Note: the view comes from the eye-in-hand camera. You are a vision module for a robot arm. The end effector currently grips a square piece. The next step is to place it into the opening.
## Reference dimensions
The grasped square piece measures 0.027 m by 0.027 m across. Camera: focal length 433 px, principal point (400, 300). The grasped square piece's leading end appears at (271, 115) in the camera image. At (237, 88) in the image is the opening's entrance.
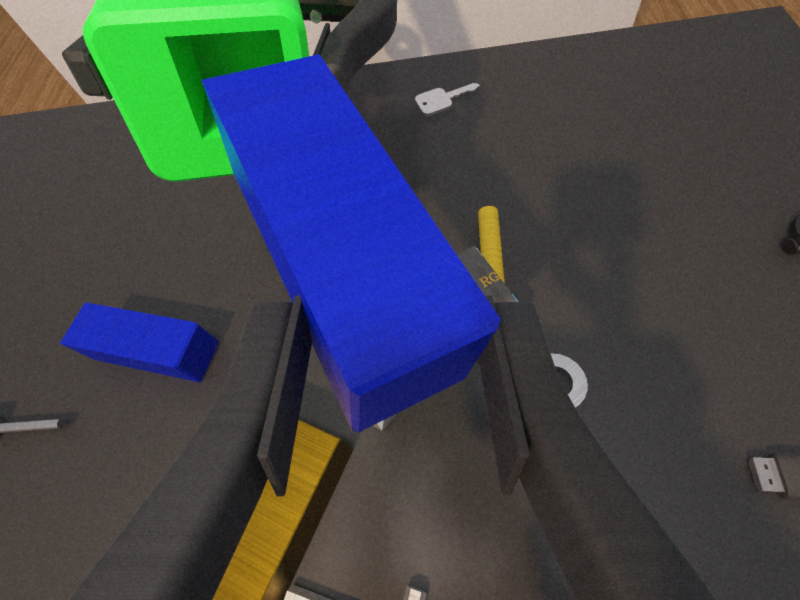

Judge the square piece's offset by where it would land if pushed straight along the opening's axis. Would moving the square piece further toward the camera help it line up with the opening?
No
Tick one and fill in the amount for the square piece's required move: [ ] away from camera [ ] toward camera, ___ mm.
Away from camera, 1.6 mm
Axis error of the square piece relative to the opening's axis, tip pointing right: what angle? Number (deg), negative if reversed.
-16.0
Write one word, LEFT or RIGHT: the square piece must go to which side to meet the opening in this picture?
LEFT
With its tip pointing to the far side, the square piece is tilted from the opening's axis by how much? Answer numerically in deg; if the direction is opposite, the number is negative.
-6.8
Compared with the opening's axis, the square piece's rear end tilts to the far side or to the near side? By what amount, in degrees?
Far side, 6.8 degrees
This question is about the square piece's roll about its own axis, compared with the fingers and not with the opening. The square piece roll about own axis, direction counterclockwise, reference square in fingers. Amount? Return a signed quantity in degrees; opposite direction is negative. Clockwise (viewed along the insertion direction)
-4.6
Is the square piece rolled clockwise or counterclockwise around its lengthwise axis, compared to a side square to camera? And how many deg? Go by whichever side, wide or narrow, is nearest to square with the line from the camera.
Clockwise, 15.2 degrees
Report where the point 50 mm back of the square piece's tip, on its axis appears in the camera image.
(355, 265)
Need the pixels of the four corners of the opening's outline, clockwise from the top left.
(164, 36), (279, 29), (296, 129), (201, 139)
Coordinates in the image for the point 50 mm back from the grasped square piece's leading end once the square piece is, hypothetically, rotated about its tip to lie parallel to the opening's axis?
(286, 256)
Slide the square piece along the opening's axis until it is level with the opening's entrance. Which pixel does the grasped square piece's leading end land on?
(268, 84)
